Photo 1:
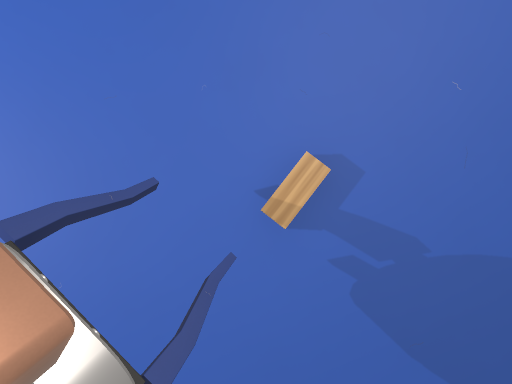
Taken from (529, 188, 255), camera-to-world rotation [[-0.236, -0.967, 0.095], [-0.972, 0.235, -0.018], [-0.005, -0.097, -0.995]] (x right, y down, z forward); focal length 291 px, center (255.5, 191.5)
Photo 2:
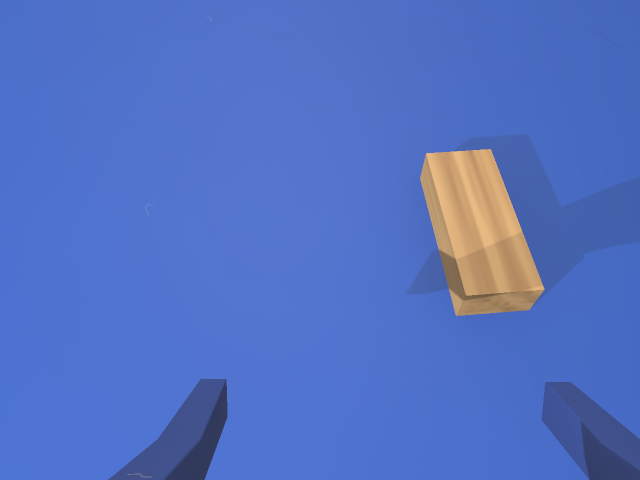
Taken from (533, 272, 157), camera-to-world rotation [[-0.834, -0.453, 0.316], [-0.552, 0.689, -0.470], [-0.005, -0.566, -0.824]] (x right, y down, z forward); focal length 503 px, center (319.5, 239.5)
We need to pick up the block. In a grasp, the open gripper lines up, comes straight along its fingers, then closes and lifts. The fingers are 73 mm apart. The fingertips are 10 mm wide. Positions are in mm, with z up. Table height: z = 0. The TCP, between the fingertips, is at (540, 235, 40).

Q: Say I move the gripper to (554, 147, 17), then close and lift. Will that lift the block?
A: Yes

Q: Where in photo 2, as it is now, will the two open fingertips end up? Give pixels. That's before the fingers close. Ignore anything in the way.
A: (361, 194) and (564, 195)

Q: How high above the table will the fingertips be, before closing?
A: 17 mm
